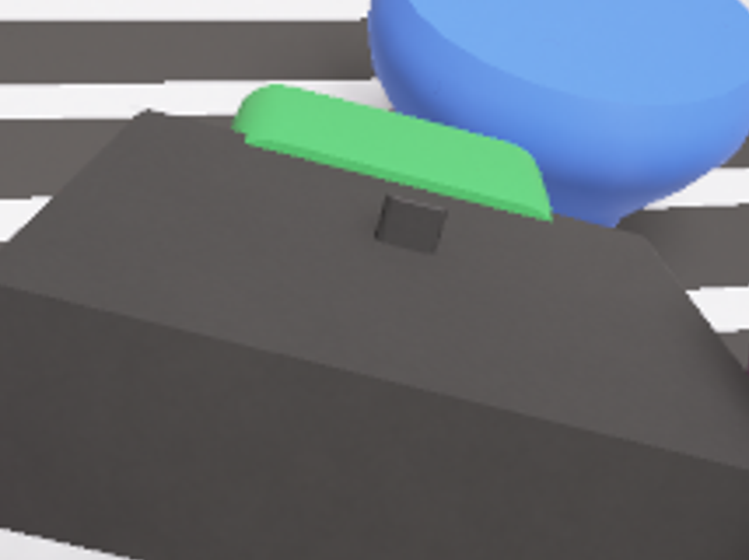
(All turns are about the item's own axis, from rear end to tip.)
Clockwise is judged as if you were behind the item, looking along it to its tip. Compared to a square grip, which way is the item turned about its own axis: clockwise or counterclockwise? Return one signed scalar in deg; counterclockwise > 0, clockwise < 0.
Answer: -15
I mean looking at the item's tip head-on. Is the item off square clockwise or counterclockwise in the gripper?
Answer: counterclockwise
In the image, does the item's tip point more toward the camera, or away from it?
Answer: away
